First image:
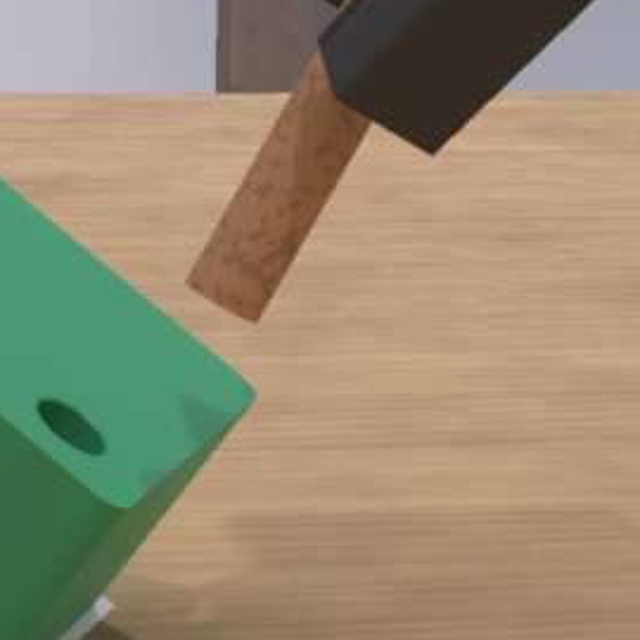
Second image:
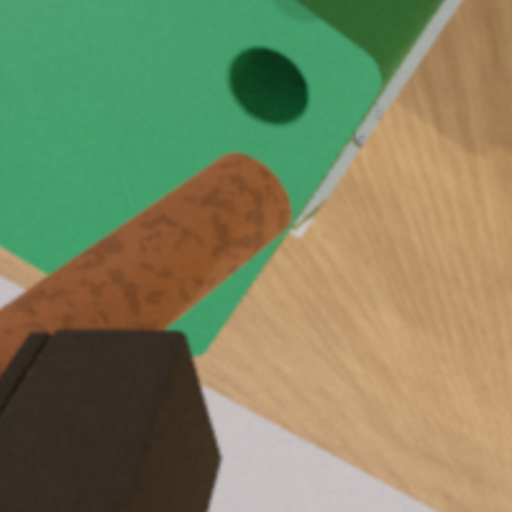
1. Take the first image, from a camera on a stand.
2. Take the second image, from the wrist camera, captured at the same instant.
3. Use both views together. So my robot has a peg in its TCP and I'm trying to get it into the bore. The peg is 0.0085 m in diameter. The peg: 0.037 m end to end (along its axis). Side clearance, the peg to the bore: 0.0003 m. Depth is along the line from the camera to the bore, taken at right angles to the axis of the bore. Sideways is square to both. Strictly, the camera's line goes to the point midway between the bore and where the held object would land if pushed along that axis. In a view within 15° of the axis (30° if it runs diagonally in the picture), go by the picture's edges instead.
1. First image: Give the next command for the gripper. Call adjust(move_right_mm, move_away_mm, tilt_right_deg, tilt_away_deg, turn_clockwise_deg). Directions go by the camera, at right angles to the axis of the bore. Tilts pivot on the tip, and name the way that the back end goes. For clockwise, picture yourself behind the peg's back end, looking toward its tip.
adjust(-4.6, 6.7, 7, -13, 0)

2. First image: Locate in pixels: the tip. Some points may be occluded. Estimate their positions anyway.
(220, 302)

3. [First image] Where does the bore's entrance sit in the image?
(72, 426)

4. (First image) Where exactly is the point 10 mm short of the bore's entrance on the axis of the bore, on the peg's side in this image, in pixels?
(124, 357)

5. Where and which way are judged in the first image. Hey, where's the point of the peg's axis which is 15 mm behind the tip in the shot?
(294, 173)

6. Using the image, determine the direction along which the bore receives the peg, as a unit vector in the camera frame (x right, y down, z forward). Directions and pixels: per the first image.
[-0.56, 0.75, 0.35]

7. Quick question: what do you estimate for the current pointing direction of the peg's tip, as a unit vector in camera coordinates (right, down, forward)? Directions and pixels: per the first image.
[-0.49, 0.86, 0.13]

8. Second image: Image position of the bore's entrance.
(268, 87)

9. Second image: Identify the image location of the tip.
(252, 195)

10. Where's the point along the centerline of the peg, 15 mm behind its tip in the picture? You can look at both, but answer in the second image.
(136, 282)

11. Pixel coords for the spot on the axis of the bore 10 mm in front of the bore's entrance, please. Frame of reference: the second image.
(231, 128)

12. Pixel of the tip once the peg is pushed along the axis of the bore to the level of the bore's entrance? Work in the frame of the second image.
(337, 87)

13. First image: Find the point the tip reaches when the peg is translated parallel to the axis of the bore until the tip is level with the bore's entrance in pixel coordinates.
(91, 471)

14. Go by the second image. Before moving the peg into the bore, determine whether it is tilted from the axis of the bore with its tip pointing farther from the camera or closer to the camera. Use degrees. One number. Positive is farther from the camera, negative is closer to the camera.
-10
